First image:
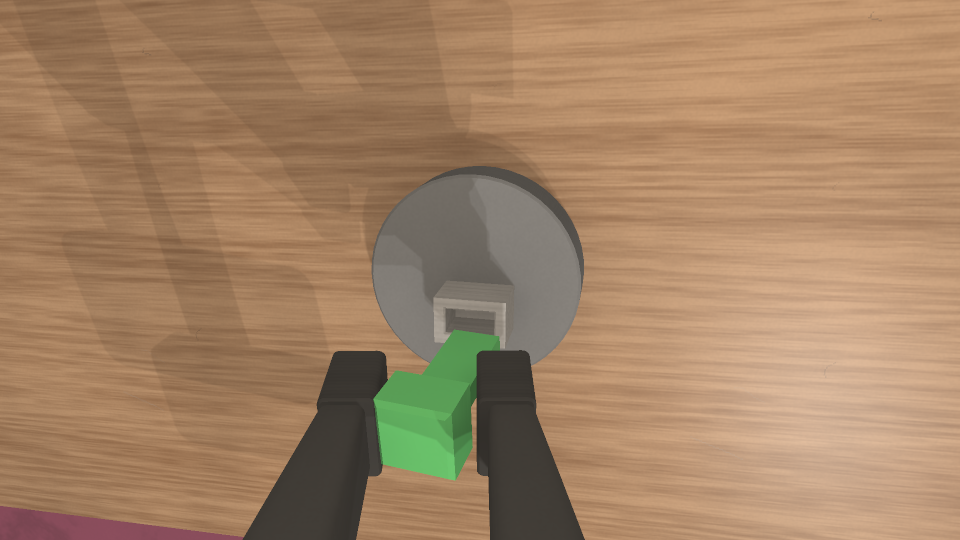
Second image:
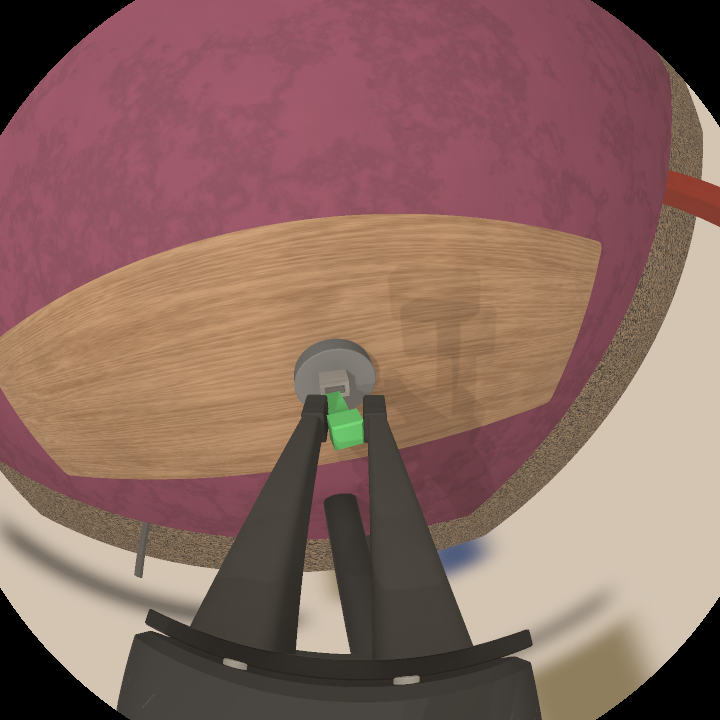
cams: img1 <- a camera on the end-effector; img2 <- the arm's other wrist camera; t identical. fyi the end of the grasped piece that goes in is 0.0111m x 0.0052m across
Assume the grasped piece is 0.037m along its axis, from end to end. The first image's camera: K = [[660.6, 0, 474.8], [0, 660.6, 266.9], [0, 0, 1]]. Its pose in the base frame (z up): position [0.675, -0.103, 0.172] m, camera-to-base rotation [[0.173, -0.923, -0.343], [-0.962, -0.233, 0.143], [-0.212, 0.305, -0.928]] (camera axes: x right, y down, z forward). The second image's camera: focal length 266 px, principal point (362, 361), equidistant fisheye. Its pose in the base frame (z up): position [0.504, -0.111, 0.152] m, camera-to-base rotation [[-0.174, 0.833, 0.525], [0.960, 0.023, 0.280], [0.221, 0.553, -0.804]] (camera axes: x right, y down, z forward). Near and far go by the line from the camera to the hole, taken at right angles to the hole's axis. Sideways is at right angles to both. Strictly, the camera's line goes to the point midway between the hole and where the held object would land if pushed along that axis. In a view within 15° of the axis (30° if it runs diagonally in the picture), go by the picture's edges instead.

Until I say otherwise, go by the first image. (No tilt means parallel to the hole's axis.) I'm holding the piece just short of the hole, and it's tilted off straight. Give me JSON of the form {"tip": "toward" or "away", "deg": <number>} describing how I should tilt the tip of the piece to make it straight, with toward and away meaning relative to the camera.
{"tip": "away", "deg": 10}
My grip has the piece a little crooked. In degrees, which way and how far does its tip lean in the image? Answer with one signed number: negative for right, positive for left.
-3°
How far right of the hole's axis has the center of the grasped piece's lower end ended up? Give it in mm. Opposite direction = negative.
+3.8
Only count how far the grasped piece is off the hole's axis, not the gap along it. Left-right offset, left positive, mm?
-3.8 mm
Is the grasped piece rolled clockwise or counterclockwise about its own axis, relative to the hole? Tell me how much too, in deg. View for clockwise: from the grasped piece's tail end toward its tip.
0 deg
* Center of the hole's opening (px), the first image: (469, 323)
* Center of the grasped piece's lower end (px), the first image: (477, 342)
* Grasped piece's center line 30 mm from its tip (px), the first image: (427, 420)
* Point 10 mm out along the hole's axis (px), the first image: (459, 339)
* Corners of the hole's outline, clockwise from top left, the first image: (444, 309), (494, 313), (493, 337), (445, 332)
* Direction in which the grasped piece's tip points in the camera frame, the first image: [0.33, -0.41, 0.85]
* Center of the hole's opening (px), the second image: (335, 390)
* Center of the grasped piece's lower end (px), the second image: (330, 396)
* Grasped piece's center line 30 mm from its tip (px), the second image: (345, 428)
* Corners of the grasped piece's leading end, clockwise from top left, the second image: (321, 394), (339, 391), (340, 398), (322, 402)
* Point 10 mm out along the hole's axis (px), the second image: (337, 401)
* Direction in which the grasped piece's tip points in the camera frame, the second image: [-0.34, -0.42, 0.84]
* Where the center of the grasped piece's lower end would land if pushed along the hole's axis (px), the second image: (329, 389)
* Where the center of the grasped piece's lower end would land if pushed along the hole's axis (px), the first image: (482, 330)
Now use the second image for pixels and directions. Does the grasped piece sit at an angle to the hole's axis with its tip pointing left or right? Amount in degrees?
Left, 8 deg
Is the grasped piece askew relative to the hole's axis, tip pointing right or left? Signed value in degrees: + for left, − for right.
+8
